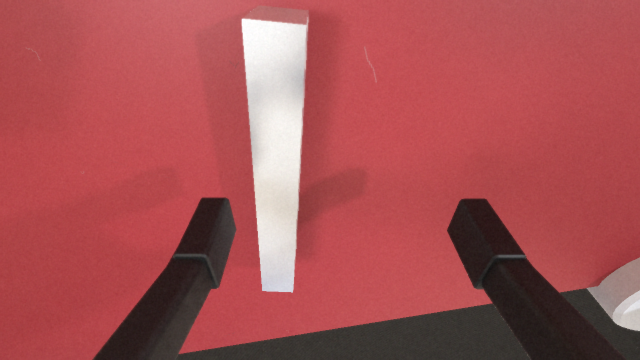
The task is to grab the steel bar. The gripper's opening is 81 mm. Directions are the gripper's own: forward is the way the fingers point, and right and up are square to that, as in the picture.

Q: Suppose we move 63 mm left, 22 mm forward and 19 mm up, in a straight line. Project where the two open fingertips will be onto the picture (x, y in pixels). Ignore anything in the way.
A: [71, 137] and [283, 139]

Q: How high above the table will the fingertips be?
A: 23 mm

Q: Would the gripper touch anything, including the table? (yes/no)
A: yes

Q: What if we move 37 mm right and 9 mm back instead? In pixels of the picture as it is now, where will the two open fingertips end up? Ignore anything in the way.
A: [334, 232] and [566, 233]

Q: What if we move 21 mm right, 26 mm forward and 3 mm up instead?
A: [294, 166] and [479, 167]

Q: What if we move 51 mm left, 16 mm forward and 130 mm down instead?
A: [198, 331] and [315, 331]

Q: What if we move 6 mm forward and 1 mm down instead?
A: [237, 205] and [446, 206]

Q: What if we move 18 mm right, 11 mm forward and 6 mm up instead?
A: [284, 184] and [493, 185]

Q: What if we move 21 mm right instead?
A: [289, 214] and [507, 215]
